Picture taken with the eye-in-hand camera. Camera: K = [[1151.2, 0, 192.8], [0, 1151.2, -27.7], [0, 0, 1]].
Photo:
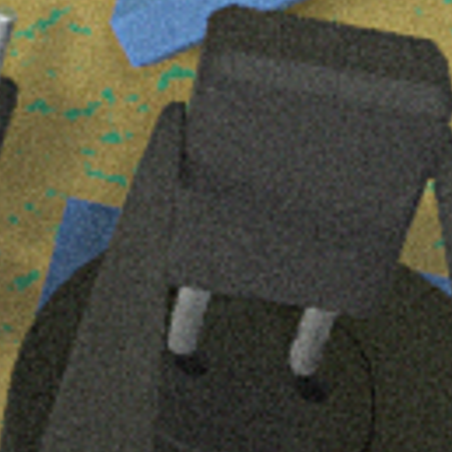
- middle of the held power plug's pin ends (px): (241,355)
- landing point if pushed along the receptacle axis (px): (239,362)
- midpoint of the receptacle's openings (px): (252,374)
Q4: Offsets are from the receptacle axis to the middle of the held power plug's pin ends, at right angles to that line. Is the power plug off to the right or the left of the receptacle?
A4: It's off to the left.
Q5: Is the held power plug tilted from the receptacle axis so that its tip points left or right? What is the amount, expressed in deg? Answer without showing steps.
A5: right, 1°
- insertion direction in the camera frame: [-0.19, 0.83, 0.53]
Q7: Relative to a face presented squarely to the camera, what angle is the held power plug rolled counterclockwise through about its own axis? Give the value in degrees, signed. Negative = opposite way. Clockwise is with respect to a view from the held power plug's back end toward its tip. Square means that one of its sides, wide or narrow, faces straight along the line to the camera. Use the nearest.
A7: +12
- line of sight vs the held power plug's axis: 41°
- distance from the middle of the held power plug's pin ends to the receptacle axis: 2.7 mm
